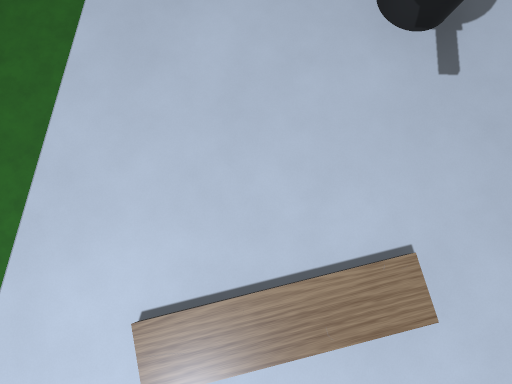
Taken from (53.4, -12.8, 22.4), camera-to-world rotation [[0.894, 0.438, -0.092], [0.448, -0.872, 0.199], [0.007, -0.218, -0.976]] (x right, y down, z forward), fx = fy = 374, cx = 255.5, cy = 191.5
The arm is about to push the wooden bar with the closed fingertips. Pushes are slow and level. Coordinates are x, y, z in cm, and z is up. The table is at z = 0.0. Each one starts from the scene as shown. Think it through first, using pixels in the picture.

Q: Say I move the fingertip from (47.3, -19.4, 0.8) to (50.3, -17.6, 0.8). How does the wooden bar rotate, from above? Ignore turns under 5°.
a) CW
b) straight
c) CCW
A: Center of mass: (284, 321)
Path: (97, 336) to (162, 331)
The line of the push goes through the center of mass.
That leaves almost no lever to turn it.
Answer: b

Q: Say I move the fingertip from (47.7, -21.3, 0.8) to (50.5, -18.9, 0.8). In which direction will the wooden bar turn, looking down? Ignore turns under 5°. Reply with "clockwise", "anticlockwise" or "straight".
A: Center of mass: (284, 321)
Path: (85, 371) to (153, 354)
Looking along the push, its line passes 0.1 cm left of the center of mass.
That leaves almost no lever to turn it.
Answer: straight

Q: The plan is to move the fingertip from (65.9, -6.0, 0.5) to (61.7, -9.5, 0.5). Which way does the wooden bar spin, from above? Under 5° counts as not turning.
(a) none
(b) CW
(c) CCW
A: Center of mass: (284, 321)
Path: (498, 266) to (409, 289)
The line of the push goes through the center of mass.
That leaves almost no lever to turn it.
Answer: a

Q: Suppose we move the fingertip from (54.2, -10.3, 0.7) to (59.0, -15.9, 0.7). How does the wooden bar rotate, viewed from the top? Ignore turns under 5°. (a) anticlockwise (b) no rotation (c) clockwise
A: Center of mass: (284, 321)
Path: (284, 242) to (319, 377)
Looking along the push, its line passes 1.1 cm left of the center of mass.
Pushing on the left turns it clockwise.
Answer: c
